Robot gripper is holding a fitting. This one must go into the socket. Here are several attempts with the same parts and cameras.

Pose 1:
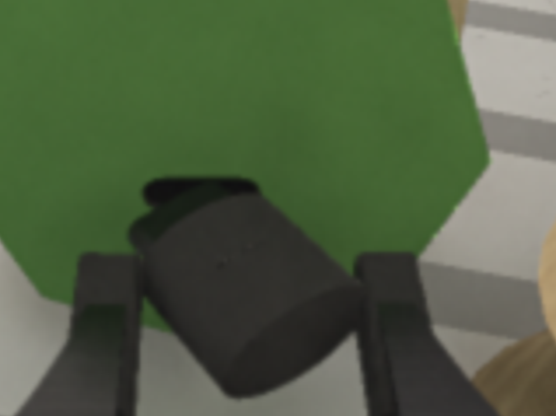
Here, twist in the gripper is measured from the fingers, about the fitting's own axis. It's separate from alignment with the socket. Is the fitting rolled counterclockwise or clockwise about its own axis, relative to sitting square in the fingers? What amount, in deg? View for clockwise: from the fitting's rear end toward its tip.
counterclockwise, 11 degrees
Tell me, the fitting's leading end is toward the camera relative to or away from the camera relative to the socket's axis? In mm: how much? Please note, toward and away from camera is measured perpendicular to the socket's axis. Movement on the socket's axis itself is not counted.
toward, 0.1 mm
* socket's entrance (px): (201, 194)

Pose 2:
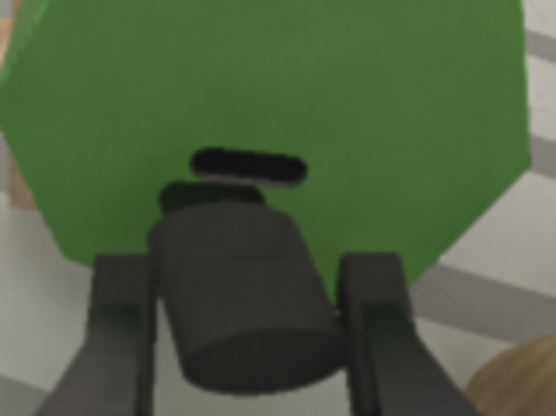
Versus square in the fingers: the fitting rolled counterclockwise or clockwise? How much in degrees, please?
clockwise, 16 degrees
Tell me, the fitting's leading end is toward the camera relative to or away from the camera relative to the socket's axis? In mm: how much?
away, 1.4 mm
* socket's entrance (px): (249, 168)

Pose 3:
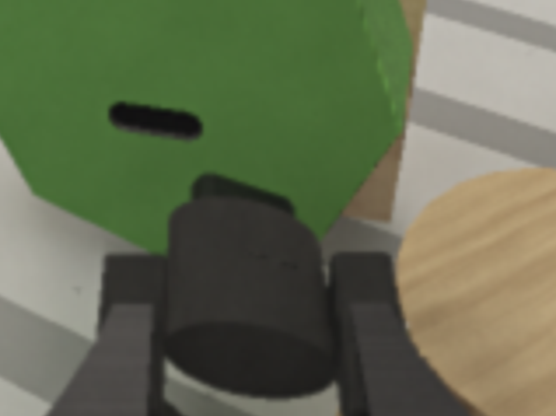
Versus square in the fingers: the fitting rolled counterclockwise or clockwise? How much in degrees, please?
clockwise, 23 degrees
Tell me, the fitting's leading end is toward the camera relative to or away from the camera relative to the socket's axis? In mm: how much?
toward, 15.3 mm
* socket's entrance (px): (154, 121)

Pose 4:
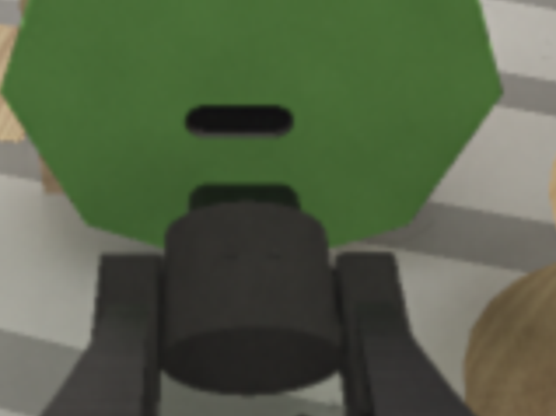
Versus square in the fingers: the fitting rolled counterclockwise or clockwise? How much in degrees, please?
0 degrees
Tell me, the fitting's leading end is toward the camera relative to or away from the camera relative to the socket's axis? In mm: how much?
0.0 mm
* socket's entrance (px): (239, 121)

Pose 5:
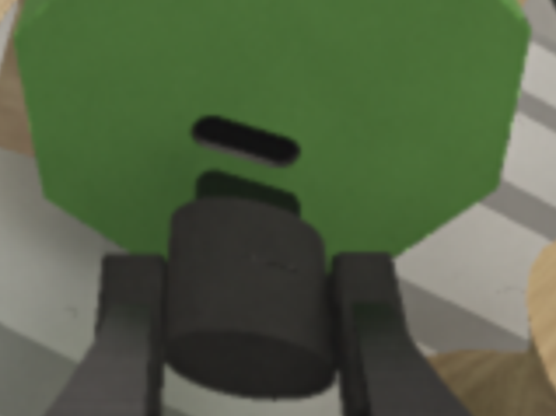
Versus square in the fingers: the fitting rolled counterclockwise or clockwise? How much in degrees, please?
clockwise, 21 degrees
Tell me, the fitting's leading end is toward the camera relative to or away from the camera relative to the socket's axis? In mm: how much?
0.0 mm
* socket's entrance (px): (246, 142)

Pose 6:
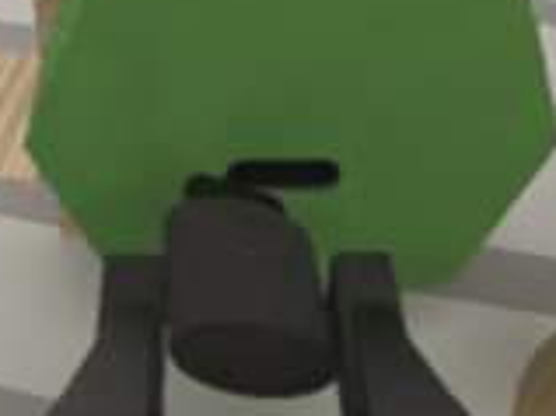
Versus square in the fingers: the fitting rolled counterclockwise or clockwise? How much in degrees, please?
clockwise, 25 degrees
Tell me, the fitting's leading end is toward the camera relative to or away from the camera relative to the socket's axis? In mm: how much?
toward, 0.9 mm
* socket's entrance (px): (283, 176)

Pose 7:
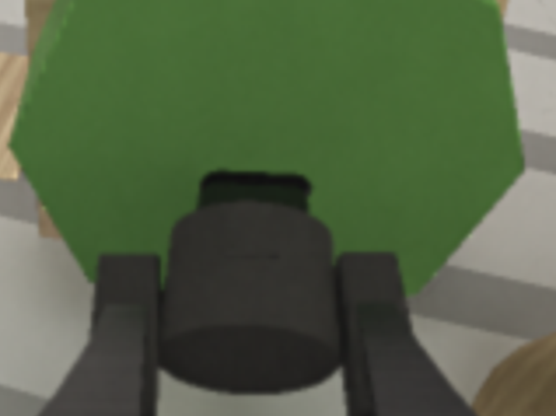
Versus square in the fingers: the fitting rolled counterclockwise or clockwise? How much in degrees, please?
0 degrees
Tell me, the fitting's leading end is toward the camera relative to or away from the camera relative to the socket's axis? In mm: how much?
toward, 5.0 mm
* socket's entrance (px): (255, 188)

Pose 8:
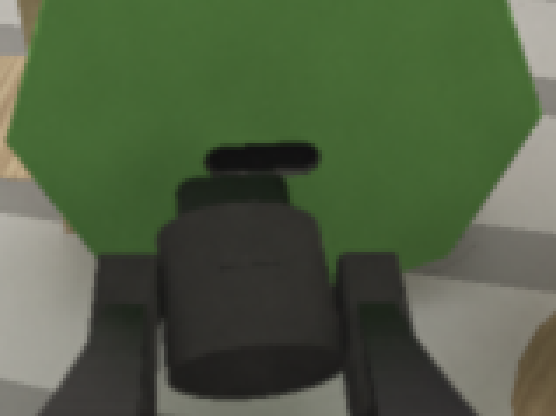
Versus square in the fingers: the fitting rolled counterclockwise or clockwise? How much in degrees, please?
0 degrees
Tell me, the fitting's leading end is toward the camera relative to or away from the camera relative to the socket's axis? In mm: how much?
toward, 1.5 mm
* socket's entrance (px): (262, 160)
